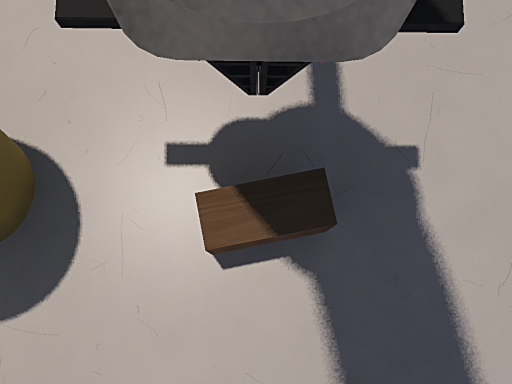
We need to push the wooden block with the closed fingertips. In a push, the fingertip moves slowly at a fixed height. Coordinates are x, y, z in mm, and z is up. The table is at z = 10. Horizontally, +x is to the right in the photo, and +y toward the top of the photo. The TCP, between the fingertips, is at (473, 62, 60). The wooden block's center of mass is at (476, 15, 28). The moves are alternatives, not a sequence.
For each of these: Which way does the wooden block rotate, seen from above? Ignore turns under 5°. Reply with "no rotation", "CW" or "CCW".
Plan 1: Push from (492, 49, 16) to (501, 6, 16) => CW
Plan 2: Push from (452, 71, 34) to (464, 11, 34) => CCW
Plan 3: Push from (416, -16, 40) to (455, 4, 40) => no rotation
